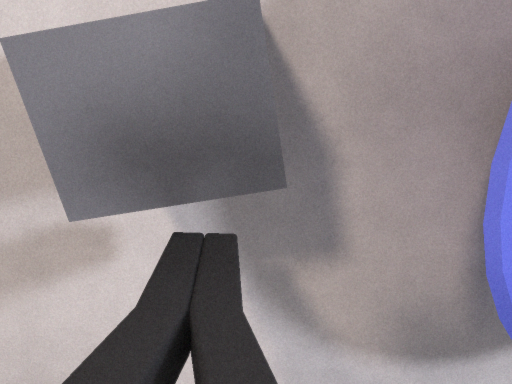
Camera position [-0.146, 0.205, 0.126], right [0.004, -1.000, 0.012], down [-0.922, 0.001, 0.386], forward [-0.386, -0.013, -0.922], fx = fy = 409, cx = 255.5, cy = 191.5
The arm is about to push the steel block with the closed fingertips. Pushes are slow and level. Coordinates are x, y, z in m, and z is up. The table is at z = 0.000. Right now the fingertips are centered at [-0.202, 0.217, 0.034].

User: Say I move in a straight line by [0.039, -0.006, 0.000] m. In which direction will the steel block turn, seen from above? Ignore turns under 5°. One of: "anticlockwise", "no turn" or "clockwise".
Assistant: anticlockwise

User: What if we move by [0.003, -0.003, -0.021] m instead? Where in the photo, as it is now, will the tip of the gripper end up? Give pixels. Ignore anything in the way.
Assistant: [220, 209]

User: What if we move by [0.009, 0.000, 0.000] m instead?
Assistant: [203, 222]

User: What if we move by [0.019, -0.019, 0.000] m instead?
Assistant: [279, 187]
